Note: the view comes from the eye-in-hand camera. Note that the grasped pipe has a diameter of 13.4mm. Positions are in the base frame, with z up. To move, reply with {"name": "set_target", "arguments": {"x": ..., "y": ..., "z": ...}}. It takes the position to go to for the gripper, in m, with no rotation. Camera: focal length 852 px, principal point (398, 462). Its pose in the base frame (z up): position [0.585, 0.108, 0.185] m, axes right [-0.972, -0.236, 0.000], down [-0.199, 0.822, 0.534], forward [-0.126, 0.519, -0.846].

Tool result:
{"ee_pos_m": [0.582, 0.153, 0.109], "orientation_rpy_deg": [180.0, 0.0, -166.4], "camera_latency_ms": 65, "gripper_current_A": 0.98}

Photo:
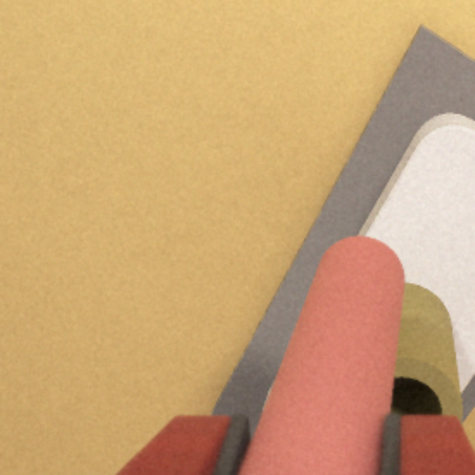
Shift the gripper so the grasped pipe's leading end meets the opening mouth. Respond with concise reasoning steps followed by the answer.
Now at [0.582, 0.153, 0.109]
Move by [-0.012, 0.024, -0.005]
x: 0.582 - 0.012 = 0.570
y: 0.153 + 0.024 = 0.177
z: 0.109 - 0.005 = 0.104
Answer: {"name": "set_target", "arguments": {"x": 0.570, "y": 0.177, "z": 0.104}}
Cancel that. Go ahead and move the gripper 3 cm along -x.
{"name": "set_target", "arguments": {"x": 0.552, "y": 0.153, "z": 0.109}}
